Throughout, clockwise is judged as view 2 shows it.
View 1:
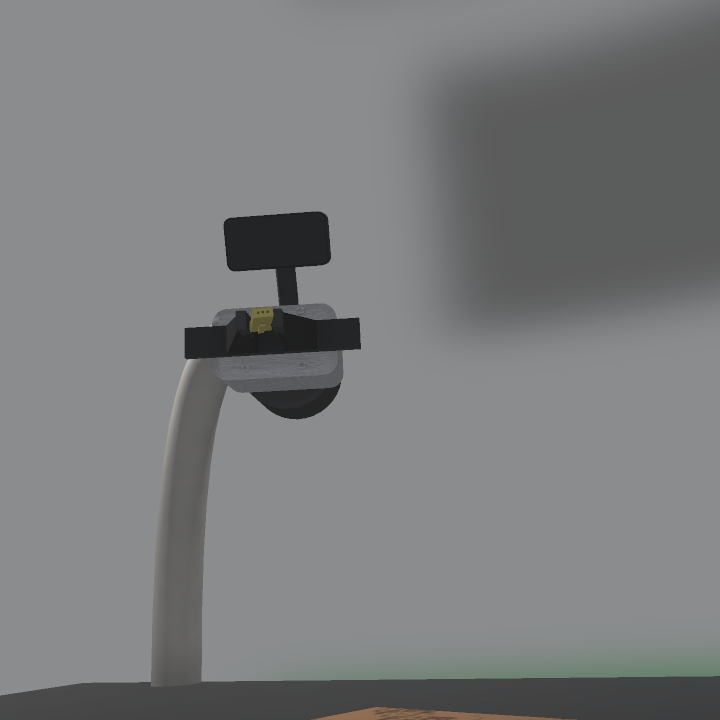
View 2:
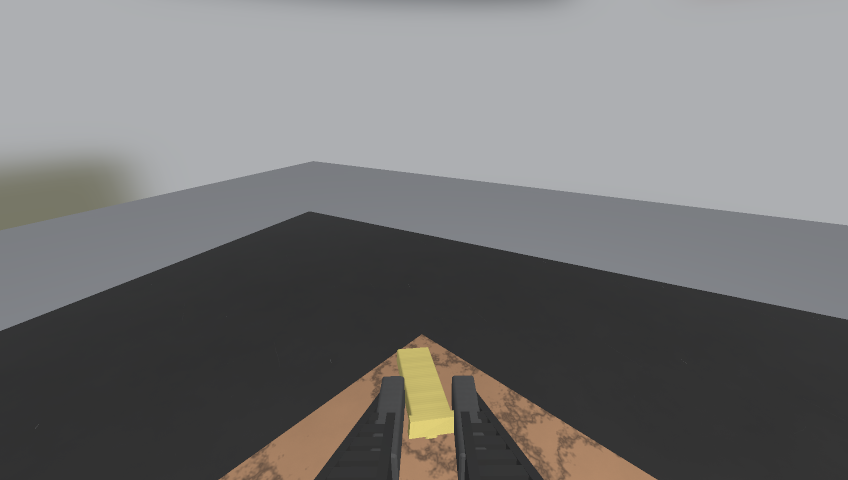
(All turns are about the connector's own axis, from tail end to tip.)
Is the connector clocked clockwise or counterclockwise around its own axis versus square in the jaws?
Clockwise
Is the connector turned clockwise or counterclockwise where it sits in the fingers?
Clockwise
